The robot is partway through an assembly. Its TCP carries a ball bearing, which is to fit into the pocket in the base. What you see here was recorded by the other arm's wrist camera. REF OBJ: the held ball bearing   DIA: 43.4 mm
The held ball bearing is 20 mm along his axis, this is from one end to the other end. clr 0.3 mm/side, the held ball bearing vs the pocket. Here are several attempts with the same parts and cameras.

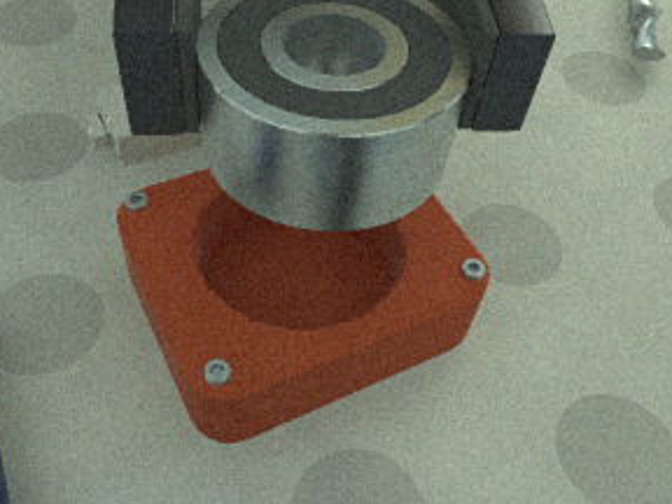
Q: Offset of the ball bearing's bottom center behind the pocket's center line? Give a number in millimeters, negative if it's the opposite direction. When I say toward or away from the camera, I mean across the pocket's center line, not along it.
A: -2
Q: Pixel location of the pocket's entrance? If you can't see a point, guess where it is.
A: [300, 238]
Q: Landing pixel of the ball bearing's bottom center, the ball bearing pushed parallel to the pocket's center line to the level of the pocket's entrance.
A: [315, 245]
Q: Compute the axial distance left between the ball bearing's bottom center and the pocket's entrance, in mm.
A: 30 mm

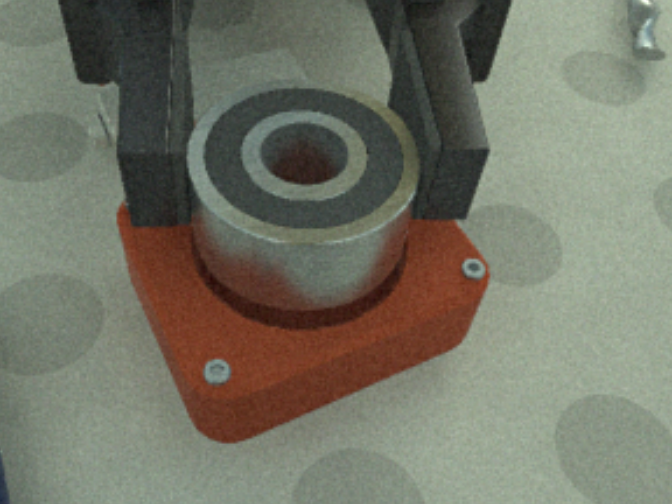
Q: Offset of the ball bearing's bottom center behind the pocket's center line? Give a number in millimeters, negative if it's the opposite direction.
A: 0
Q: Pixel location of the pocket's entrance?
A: [300, 238]
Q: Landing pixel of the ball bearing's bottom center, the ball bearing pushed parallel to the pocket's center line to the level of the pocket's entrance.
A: [298, 238]
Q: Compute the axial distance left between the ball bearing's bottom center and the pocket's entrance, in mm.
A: 5 mm

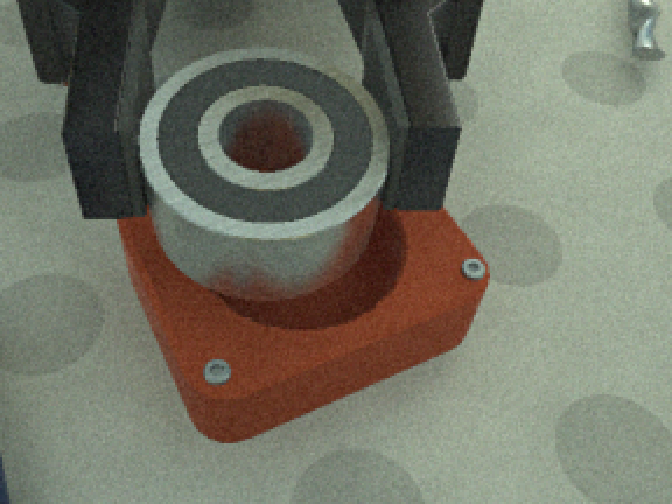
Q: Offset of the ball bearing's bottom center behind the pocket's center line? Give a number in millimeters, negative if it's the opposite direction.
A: -2
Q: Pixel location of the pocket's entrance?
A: [300, 238]
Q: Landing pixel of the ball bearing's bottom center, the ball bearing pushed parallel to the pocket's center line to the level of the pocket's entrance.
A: [264, 245]
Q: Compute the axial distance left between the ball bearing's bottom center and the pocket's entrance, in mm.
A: 13 mm

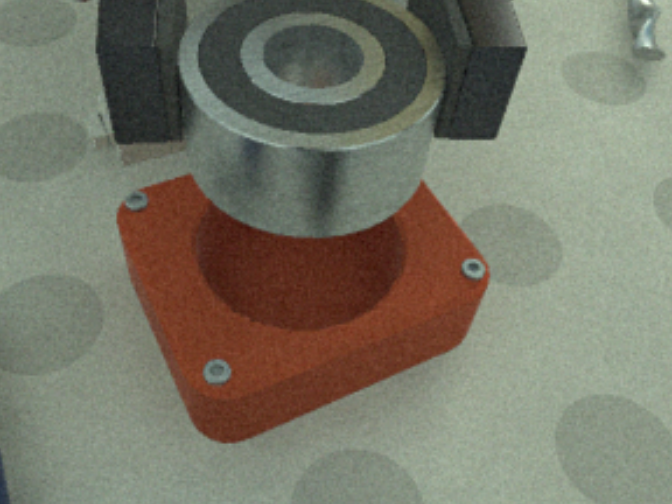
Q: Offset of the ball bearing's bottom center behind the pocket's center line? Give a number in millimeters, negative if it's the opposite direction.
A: 0
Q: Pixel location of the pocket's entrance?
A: [300, 238]
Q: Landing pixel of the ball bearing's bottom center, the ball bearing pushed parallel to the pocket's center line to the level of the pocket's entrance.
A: [300, 238]
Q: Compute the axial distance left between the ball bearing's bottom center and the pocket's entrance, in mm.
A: 27 mm

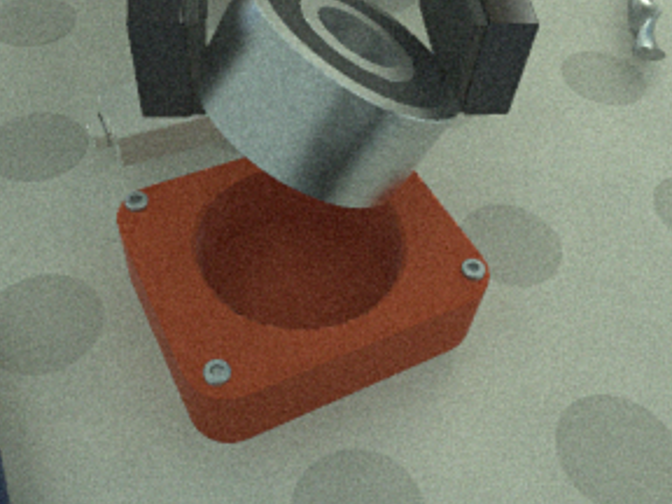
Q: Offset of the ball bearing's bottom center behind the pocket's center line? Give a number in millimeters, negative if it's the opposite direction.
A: 6
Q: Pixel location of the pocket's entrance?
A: [300, 238]
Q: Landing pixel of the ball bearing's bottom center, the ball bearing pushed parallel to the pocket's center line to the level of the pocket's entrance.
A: [296, 218]
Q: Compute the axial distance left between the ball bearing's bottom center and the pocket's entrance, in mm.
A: 27 mm

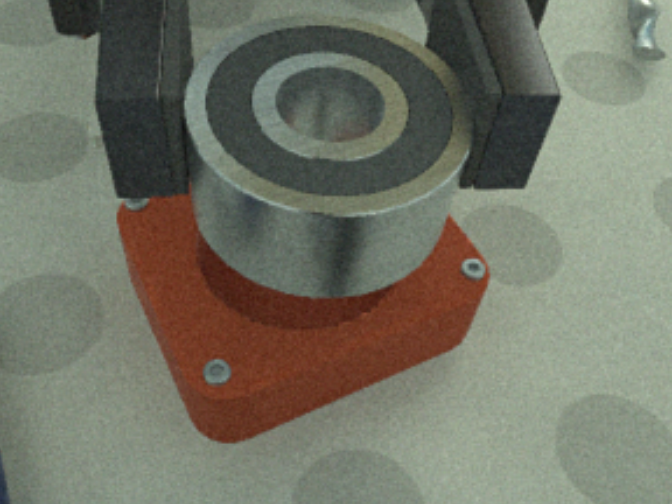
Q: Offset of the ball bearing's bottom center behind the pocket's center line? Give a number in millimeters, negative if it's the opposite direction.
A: -12
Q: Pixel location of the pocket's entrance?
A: [300, 238]
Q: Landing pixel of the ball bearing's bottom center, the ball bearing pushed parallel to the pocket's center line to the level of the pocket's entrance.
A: [310, 287]
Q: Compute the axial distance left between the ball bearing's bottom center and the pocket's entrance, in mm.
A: 28 mm

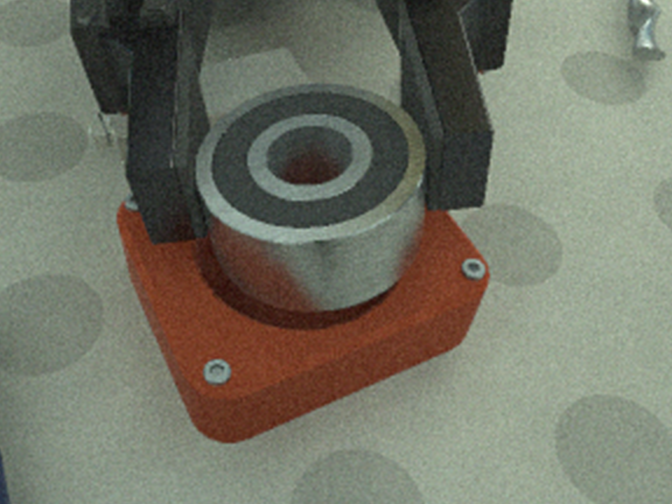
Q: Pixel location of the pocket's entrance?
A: [300, 238]
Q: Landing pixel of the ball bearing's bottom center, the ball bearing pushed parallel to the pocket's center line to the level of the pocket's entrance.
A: [316, 239]
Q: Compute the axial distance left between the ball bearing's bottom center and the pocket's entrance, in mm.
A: 5 mm

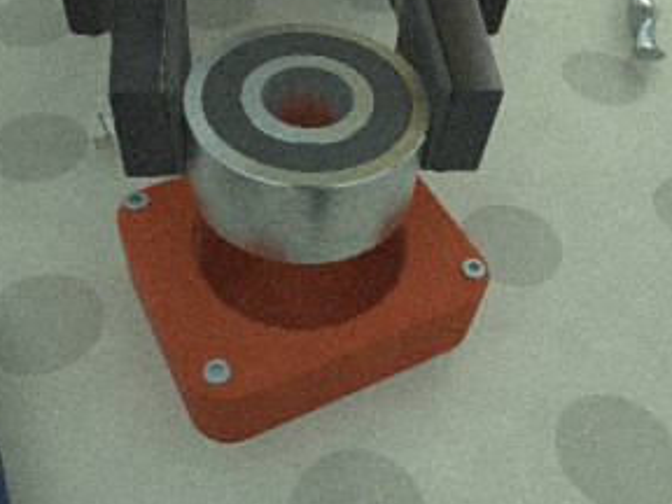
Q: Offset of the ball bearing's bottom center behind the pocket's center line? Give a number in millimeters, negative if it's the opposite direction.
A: 3
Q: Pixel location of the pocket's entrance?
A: [300, 238]
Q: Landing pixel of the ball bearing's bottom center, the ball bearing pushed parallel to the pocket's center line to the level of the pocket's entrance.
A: [298, 228]
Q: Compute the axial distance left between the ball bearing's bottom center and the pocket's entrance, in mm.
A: 16 mm
